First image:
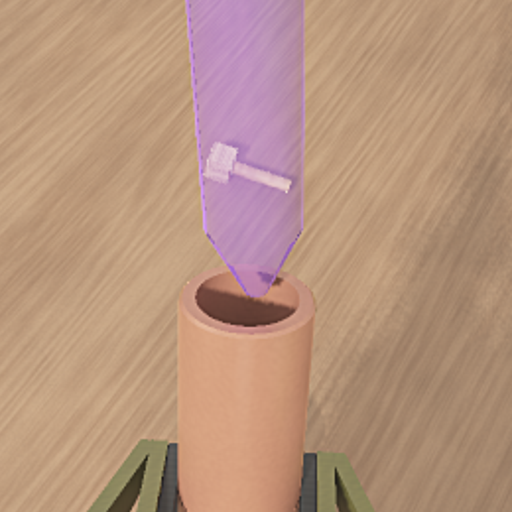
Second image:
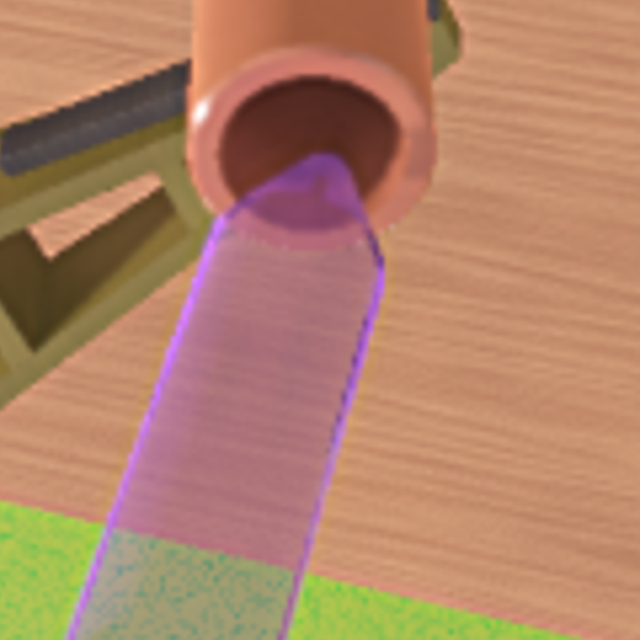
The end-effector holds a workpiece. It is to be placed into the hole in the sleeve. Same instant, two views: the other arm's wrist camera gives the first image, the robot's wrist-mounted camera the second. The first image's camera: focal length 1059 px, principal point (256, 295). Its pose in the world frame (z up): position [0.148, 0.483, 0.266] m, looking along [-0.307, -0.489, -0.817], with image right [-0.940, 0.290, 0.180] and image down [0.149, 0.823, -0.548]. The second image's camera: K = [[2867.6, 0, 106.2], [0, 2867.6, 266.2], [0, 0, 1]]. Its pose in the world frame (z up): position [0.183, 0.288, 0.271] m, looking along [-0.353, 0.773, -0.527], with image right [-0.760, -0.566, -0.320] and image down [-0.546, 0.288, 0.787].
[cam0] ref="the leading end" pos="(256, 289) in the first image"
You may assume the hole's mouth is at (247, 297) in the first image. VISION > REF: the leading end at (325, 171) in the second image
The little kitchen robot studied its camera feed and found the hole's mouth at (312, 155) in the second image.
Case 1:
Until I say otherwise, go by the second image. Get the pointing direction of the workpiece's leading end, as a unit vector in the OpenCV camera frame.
[0.24, -0.60, 0.76]
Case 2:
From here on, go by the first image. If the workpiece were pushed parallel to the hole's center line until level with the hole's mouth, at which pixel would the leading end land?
(256, 295)
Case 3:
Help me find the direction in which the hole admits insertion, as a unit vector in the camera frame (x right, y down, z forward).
[-0.04, 0.85, 0.53]
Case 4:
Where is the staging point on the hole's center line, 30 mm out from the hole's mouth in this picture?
(258, 51)
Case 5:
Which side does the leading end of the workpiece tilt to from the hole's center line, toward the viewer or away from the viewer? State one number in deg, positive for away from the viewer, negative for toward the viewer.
11
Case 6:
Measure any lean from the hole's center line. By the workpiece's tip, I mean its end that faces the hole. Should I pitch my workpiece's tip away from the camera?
No.
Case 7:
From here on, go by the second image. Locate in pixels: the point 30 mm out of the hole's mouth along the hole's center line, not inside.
(316, 452)
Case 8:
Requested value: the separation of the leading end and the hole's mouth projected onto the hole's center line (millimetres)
0.9
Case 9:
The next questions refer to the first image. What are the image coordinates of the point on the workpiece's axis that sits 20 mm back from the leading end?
(250, 149)
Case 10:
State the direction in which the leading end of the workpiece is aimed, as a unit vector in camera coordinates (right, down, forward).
[0.03, 0.74, 0.68]
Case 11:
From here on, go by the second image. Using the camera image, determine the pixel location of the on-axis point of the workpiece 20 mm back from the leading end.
(264, 363)
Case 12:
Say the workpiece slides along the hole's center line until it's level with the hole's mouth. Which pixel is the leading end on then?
(325, 163)
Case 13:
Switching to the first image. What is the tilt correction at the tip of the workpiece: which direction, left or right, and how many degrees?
Left, 4°
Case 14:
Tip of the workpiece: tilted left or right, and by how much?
Right by 4°
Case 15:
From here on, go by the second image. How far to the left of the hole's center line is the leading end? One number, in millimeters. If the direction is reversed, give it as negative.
-0.9
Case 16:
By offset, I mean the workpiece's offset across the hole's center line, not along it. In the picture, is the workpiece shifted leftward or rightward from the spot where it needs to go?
It's shifted rightward.
